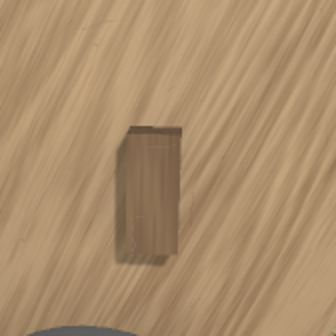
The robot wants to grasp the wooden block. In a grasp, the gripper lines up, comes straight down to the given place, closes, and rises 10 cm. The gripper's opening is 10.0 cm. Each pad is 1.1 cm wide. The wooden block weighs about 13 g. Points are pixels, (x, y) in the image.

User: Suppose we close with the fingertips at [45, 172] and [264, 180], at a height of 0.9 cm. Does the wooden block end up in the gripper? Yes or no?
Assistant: Yes
